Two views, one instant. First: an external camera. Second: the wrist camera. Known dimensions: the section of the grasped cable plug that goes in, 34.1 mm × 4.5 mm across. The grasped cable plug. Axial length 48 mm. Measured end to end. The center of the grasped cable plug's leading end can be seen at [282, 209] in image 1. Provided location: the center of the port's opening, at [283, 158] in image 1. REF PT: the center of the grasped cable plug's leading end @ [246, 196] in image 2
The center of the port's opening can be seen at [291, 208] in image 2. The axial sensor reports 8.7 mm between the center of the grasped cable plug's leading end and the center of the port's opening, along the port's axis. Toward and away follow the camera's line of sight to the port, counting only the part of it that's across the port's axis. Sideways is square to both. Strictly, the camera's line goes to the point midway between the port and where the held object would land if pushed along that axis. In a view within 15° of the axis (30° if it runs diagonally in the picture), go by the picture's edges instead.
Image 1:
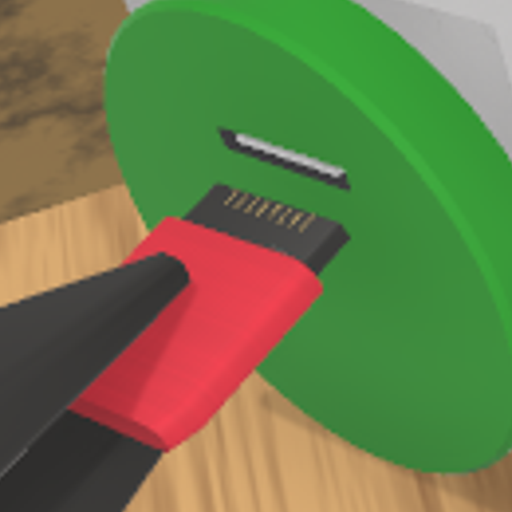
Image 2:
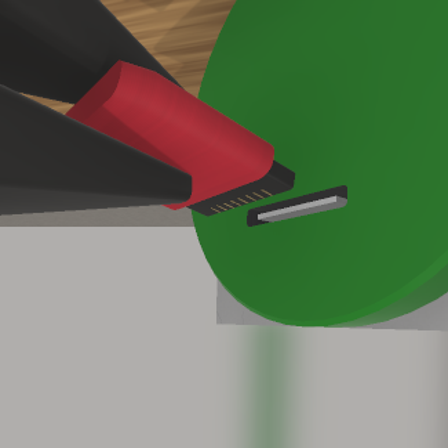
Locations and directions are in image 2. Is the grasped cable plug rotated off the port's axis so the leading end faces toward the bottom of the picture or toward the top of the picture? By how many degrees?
10.3° down

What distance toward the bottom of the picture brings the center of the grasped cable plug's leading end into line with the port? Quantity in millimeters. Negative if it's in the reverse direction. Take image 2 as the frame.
0.1

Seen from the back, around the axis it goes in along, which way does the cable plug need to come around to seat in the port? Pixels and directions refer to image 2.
Clockwise

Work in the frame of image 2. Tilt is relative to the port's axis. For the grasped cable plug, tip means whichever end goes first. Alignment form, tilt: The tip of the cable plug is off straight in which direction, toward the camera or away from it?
The tip is off straight by 4.4° toward the camera.

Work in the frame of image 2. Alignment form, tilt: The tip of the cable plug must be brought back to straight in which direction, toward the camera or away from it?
The tip must be brought back 4.4° away from the camera.

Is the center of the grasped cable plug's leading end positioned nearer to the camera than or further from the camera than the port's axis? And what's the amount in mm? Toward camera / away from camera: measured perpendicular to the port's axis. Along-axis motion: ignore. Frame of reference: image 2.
8.7 mm further
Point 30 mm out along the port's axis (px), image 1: [156, 254]
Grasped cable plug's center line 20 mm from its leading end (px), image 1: [207, 291]
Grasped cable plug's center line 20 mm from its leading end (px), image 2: [187, 166]
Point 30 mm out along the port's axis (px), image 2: [201, 186]
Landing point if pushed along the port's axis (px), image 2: [269, 202]
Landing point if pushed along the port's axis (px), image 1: [317, 182]

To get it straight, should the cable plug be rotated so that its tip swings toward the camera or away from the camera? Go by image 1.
Away from the camera

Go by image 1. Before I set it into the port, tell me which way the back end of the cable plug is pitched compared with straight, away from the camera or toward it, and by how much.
Away from the camera by 6.2°
